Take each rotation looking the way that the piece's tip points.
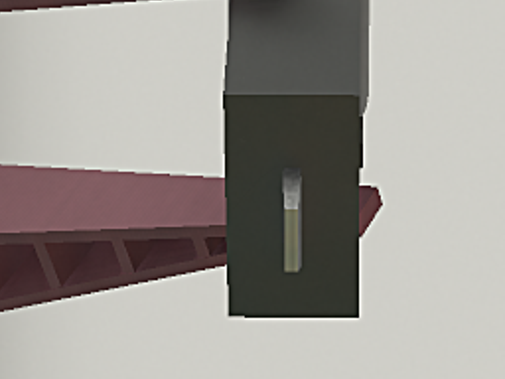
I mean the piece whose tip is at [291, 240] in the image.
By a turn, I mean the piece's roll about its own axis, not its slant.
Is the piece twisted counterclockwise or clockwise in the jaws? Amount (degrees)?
16 degrees counterclockwise

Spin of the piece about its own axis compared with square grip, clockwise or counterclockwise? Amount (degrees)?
16 degrees counterclockwise
